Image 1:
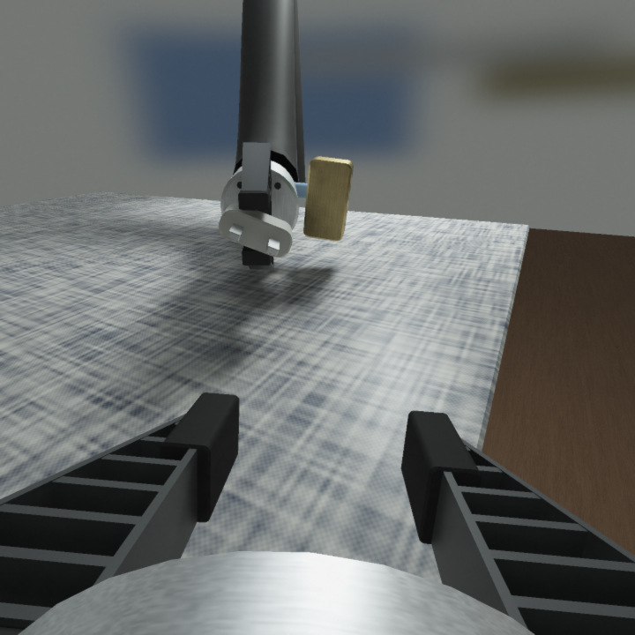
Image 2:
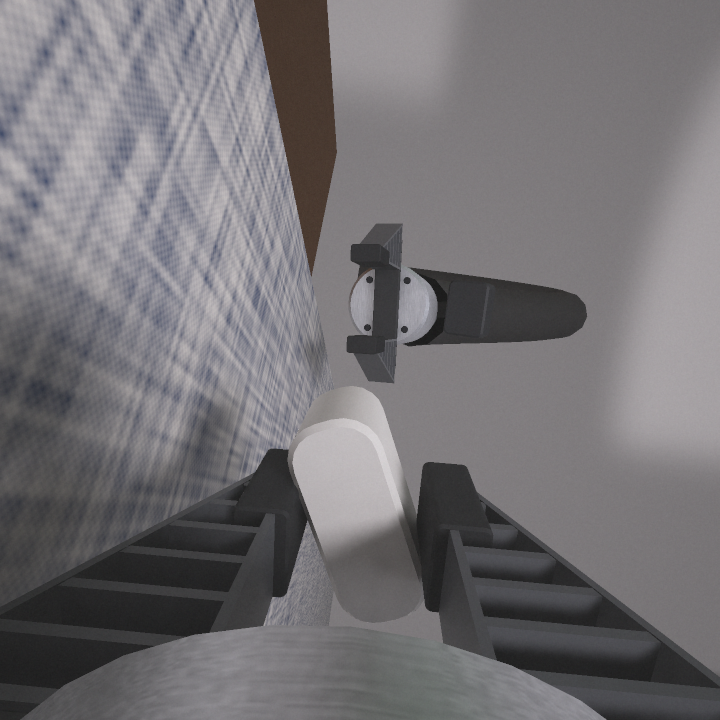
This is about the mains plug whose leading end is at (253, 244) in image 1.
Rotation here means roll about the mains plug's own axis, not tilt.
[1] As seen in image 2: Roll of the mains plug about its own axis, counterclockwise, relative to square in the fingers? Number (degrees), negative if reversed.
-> 21
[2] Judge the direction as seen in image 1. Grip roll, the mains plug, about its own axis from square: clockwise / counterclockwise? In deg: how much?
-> 21° clockwise
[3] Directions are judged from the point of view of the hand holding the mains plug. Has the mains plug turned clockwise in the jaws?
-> No
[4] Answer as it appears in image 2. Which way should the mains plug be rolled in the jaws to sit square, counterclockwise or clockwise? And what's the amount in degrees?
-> 21° clockwise
